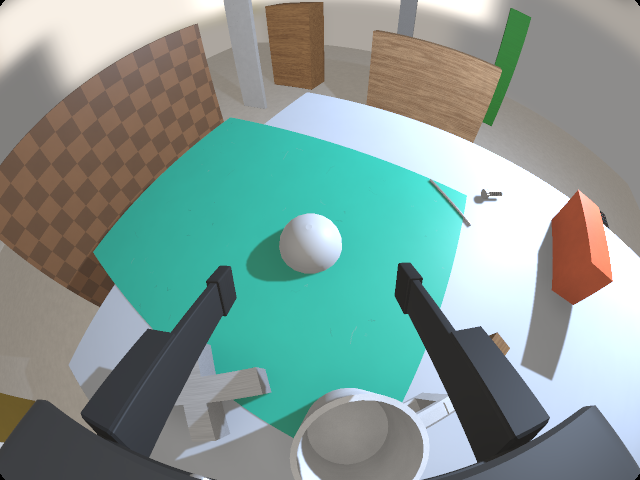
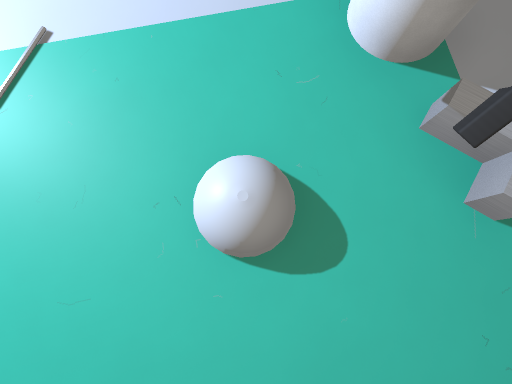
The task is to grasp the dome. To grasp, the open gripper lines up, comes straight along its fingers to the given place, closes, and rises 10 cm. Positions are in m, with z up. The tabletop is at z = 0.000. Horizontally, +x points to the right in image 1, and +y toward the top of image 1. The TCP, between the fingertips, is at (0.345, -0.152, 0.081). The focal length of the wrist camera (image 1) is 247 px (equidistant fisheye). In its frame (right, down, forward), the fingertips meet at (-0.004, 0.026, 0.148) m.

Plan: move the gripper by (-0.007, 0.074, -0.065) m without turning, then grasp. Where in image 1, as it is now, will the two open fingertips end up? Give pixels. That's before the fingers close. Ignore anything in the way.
(259, 238) and (361, 236)

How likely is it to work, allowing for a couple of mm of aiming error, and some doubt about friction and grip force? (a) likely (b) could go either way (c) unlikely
a

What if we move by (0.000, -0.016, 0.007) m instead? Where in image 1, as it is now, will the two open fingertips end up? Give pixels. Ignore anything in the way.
(226, 303) and (402, 301)

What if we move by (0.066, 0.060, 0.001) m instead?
(335, 205) and (459, 206)
